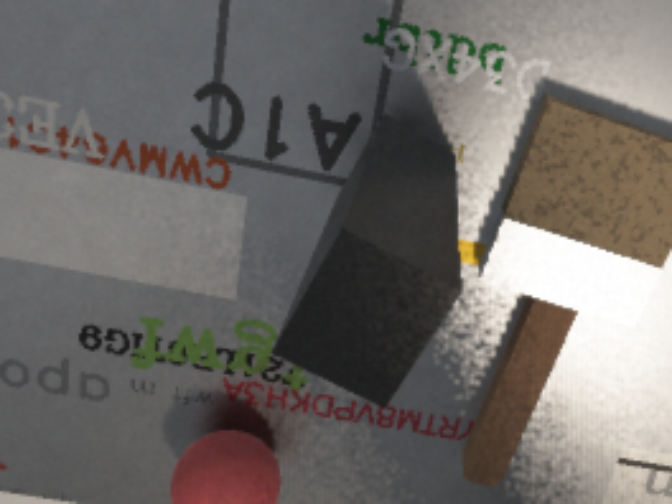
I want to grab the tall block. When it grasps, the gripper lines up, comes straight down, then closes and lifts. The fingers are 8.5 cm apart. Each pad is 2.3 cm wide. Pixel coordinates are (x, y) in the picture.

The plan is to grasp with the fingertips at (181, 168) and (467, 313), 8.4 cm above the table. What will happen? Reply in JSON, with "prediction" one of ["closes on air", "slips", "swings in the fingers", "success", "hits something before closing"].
{"prediction": "success"}
